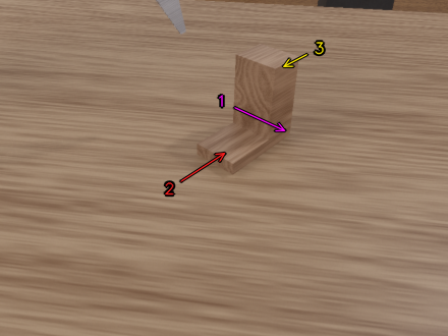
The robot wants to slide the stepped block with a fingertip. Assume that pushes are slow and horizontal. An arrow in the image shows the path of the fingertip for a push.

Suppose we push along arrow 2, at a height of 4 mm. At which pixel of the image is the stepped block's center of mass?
[259, 104]

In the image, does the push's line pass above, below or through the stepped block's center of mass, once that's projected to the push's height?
Through it

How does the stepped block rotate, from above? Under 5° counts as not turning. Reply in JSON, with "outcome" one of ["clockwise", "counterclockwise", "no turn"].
{"outcome": "no turn"}
